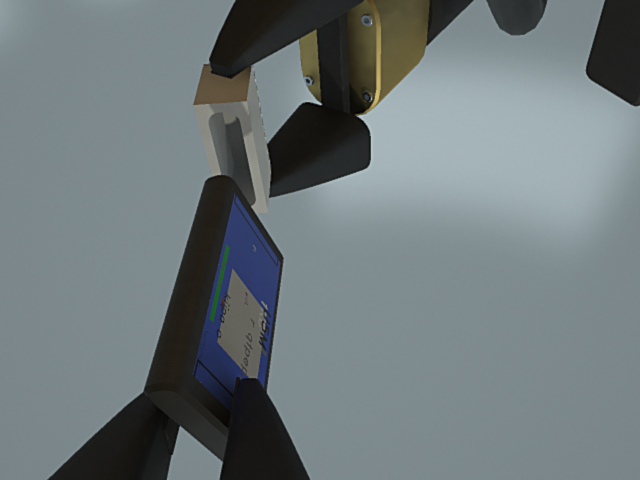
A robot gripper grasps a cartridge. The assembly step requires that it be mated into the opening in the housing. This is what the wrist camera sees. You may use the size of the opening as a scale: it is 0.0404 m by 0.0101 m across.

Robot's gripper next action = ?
Swing the cartridge's back end 3.5° to the right, pivoting on its tip. Roll it 17.4° clockwise, as seen from its back end. Move the cartridge 6.5 mm to the left and 1.9 mm away from the viewer. Then slide it straight in.

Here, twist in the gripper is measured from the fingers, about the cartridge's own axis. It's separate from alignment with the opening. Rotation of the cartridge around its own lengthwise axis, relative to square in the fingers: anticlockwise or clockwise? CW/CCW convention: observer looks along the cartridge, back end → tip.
Anticlockwise

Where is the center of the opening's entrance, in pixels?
x=233, y=163

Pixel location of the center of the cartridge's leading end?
x=246, y=222

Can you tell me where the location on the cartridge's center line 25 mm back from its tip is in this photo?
x=233, y=286

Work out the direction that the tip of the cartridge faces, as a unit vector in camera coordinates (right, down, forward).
[0.05, -0.71, 0.70]

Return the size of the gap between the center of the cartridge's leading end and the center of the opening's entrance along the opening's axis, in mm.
29.0

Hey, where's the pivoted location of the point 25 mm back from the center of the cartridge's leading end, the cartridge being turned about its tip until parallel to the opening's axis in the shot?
x=239, y=286

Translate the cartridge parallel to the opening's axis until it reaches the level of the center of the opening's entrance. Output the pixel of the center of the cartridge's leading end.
x=253, y=161

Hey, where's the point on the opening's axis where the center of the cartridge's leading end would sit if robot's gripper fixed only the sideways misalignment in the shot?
x=224, y=223
